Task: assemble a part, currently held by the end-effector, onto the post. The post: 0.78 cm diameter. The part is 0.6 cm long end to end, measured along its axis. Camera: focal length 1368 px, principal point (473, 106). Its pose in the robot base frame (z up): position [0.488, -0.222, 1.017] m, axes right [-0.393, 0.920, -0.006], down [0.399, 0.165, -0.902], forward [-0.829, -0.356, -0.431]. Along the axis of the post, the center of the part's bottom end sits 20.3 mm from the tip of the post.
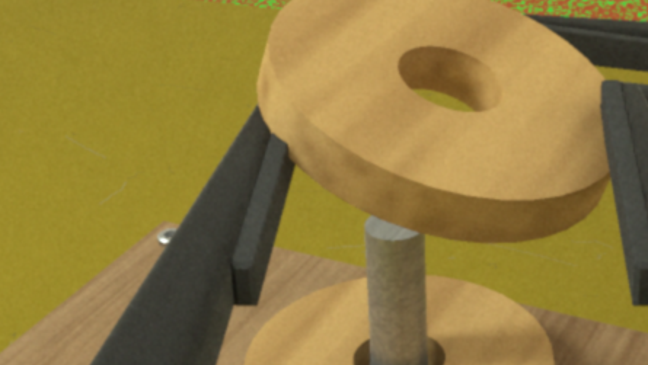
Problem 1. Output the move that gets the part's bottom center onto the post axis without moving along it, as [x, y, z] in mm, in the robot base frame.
[-7.8, -9.9, 0.0]
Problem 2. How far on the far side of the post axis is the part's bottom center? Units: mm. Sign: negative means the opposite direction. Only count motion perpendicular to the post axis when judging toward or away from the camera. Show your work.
Bottom at (436, 121), post at (394, 224)
Gap along the axis ≈ 20.3 mm
Pushed straight on, it lands at (438, 270)
Its miss has a component of 46.9 px toward the camera
Scale that way ≈ 4.14 px/mm
Offset = 46.9 / 4.14 = 11.3 mm
Answer: -11.3
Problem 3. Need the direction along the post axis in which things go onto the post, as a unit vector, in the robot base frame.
[0.00, 0.00, -1.00]
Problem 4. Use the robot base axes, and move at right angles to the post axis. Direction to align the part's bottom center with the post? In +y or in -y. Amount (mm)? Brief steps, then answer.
Move right ≈ -5.4 mm, along [-0.44, 0.90, 0.00]
Move away from the camera ≈ 11.3 mm, along [-0.90, -0.44, 0.00]
y: -5.4 × 0.9 + 11.3 × -0.44 = -9.8 mm
Answer: -y, 9.8 mm
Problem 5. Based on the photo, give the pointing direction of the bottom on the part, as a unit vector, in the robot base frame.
[-0.01, -0.33, -0.94]
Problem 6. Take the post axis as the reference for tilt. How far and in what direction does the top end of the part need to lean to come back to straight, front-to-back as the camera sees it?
9° away from the camera
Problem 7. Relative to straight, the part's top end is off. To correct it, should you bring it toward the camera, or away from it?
away
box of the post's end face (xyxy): [364, 209, 424, 240]
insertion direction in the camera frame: [0.01, 0.90, 0.43]
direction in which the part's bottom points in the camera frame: [-0.29, 0.79, 0.54]
